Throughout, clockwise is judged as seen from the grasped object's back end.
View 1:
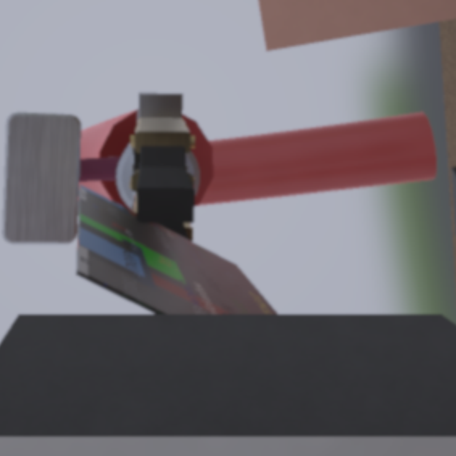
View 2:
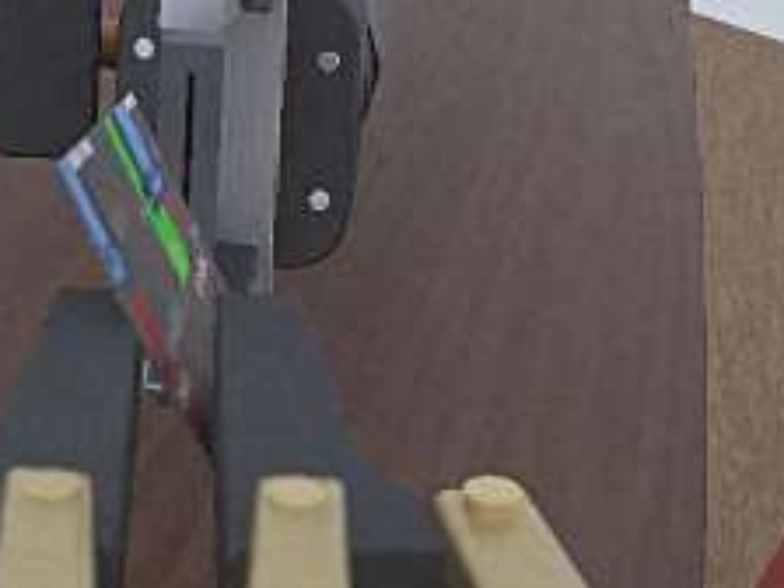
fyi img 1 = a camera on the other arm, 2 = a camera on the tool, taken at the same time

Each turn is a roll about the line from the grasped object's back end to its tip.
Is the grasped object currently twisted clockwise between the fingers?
No

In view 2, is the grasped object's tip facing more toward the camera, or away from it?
Away

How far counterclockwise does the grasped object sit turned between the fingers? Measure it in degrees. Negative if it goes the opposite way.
27
